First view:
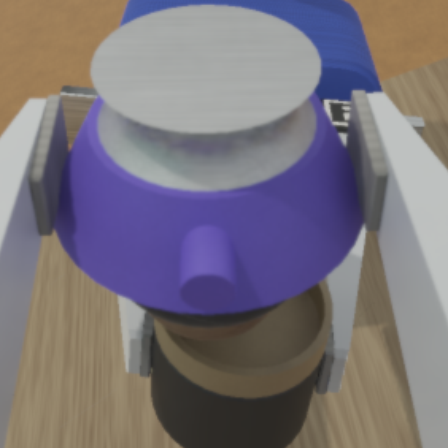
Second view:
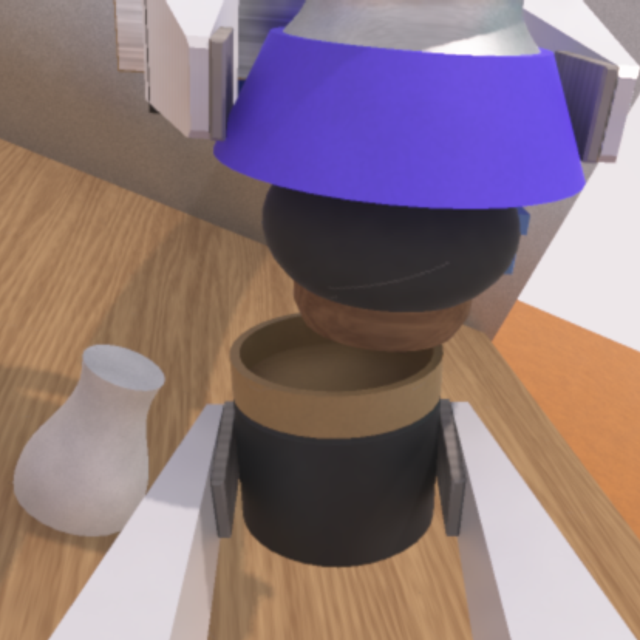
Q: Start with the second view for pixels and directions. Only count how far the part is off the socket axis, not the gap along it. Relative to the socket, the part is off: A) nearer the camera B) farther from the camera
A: B
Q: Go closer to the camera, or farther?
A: Closer.
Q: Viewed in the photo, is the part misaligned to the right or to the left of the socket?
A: Right
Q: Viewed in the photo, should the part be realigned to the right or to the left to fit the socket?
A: Left
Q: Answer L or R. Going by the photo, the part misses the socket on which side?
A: R
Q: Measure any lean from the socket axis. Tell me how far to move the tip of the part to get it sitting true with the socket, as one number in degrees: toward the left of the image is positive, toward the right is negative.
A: -5°
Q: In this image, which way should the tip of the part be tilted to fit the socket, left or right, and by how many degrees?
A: Right, 5 degrees
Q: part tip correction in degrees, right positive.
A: 5
